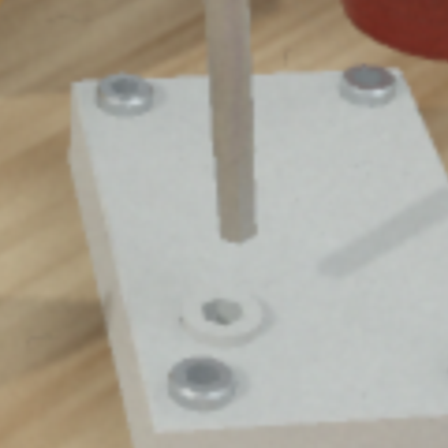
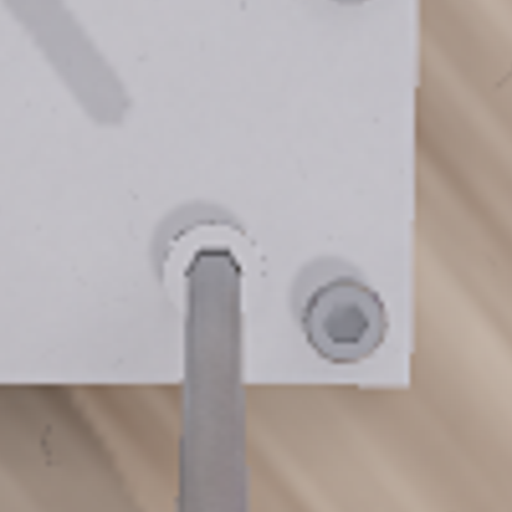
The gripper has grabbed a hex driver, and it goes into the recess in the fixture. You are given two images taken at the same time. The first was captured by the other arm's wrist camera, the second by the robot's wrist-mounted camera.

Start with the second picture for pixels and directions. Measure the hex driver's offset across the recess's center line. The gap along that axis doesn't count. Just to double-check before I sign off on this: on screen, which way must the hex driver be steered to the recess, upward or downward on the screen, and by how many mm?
Downward, 0.9 mm

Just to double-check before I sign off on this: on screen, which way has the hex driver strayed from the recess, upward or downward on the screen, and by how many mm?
Upward, 0.9 mm

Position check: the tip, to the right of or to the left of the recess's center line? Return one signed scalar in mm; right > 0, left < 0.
0.0

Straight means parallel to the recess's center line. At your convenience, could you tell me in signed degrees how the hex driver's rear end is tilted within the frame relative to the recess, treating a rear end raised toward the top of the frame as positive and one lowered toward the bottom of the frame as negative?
-6°

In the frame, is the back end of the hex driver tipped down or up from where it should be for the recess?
down
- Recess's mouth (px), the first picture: (222, 311)
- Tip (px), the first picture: (237, 233)
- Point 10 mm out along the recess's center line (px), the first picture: (229, 232)
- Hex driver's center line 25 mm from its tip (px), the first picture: (227, 20)
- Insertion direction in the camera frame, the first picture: [-0.05, 0.78, 0.62]
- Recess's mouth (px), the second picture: (213, 274)
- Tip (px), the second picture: (214, 277)
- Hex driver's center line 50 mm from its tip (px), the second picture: (213, 457)
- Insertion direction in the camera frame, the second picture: [0.07, -0.18, 0.98]
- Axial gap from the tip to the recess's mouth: 9.8 mm
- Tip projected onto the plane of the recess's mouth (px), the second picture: (214, 263)
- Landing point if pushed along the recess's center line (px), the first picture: (231, 311)

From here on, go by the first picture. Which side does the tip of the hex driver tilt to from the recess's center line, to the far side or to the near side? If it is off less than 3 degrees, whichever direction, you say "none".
none
